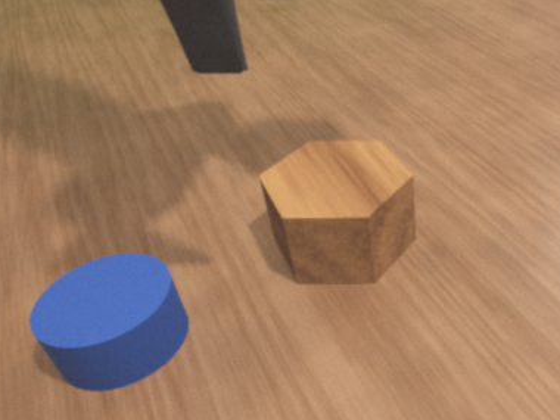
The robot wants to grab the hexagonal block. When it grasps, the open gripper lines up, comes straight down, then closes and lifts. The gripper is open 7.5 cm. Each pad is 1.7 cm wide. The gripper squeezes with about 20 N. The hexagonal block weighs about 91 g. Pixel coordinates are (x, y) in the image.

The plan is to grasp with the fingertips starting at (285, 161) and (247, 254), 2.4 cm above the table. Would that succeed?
No.
